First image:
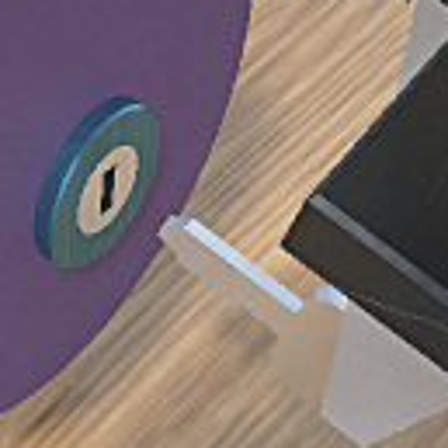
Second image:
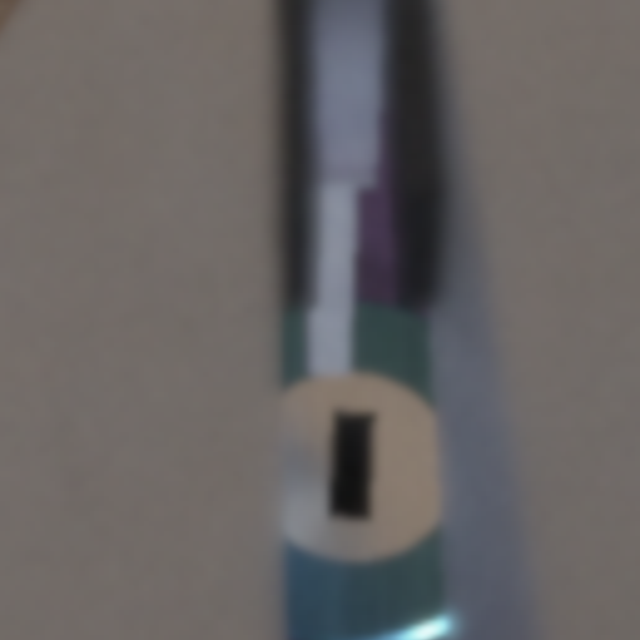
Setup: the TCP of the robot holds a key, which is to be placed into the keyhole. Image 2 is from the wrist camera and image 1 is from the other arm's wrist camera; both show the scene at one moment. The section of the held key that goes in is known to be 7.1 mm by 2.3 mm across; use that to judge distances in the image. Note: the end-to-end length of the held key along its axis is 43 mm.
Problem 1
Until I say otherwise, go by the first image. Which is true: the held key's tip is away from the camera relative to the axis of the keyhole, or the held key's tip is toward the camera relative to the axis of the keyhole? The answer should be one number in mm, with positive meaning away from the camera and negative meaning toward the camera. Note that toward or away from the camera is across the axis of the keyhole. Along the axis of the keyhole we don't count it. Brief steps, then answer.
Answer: The first image: leading end at (164, 225), keyhole at (107, 190)
The second image: leading end at (326, 362), keyhole at (351, 465)
Let g be the gap along the axis, d the offset away from the first image's camera, and s the offset downward in the first image
s ≈ 0.2 mm
In the first image it looks 9.1 mm out along the axis: 0.9 g + 0.43 d = 9.1
In the second image it looks -2.7 mm across the axis (right is positive): -0.78 d + 0.62 s = -2.7
Solving: g = 8.4 mm, d = 3.6 mm
So: +3.6
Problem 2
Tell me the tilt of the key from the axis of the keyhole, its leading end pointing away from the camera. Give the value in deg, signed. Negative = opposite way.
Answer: -13
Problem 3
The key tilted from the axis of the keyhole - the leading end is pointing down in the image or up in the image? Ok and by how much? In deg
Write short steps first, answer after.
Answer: Leading end at (164, 225)
20 mm back along its center line: (279, 312)
If it were straight, that would be at (283, 294)
The difference has a component of 17.8 px down in the image
At about 7.59 px/mm, that's 17.8 / 7.59 = 2.3 mm
Its back end leans asin(2.3 / 20) = 7° that way, so its leading end points up in the image
So: 7° up
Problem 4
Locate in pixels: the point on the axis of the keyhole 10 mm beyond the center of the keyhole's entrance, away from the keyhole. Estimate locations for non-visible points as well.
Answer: (165, 224)
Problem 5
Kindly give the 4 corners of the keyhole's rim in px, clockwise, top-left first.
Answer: (102, 173), (115, 163), (112, 206), (99, 216)
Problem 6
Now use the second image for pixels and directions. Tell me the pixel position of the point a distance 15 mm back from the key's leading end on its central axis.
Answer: (331, 182)
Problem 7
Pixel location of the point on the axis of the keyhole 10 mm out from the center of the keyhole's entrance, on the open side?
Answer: (366, 395)
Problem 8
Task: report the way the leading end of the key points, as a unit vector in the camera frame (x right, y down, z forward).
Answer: [-0.02, 0.83, 0.56]
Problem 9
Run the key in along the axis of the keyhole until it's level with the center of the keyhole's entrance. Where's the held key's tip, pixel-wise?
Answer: (316, 421)
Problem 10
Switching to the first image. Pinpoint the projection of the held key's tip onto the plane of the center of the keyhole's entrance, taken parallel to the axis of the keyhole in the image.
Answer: (116, 197)
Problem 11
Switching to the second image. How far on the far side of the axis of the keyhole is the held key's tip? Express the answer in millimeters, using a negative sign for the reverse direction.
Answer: +2.5
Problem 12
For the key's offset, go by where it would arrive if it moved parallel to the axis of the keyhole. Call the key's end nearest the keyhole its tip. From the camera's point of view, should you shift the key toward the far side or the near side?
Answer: The near side
